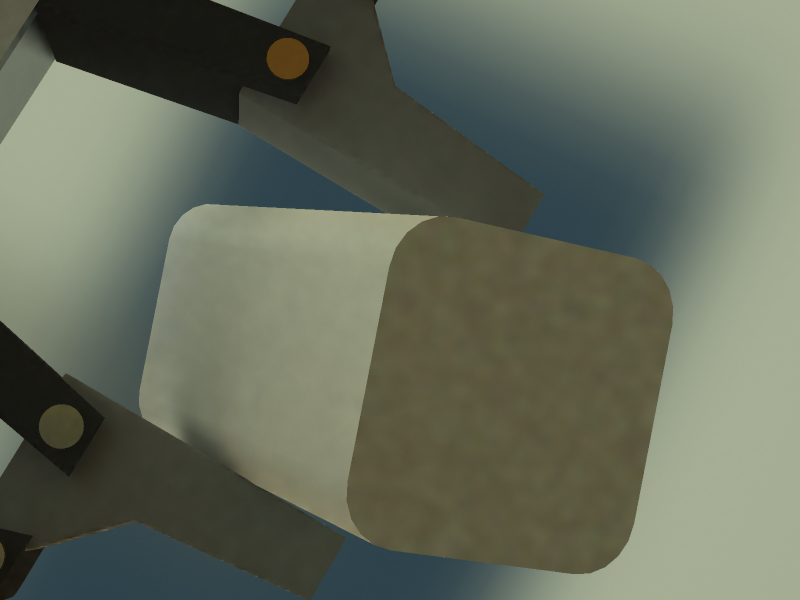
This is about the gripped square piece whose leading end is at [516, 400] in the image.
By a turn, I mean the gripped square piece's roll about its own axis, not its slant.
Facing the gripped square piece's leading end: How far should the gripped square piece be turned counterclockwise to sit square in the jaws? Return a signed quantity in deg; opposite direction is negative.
-21

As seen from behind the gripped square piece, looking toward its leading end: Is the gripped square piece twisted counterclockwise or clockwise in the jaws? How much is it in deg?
Clockwise, 21°
